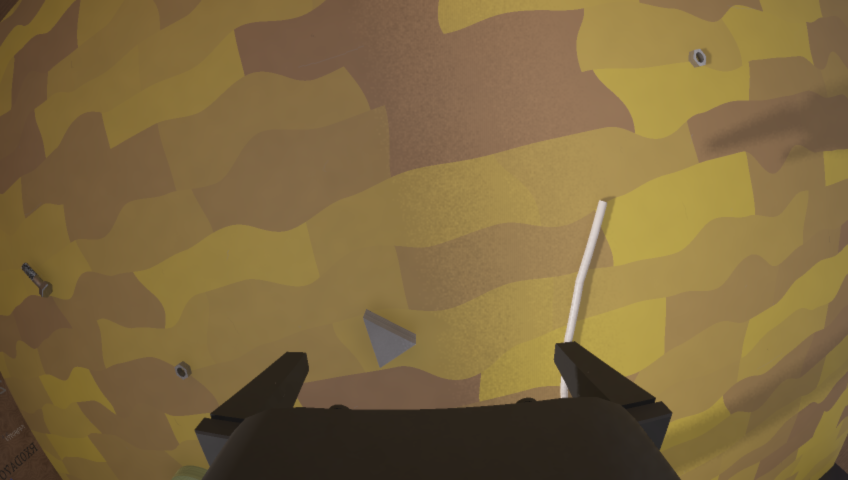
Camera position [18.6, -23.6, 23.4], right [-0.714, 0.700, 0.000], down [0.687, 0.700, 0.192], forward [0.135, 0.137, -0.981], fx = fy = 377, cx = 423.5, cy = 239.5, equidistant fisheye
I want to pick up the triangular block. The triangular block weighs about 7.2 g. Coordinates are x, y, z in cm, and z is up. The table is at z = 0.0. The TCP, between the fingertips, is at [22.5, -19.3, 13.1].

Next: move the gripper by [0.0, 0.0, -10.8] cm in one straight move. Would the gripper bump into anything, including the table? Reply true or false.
false

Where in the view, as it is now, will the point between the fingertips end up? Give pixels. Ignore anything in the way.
[427, 268]

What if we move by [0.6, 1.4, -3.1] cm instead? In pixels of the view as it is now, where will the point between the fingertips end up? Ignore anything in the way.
[442, 353]

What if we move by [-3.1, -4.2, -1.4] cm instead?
[408, 189]

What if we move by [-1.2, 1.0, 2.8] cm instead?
[495, 408]

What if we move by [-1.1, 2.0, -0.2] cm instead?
[497, 372]

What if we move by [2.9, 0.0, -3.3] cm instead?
[379, 362]

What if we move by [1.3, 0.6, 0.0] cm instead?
[415, 395]

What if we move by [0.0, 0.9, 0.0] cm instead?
[451, 378]

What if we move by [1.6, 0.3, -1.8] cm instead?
[403, 368]
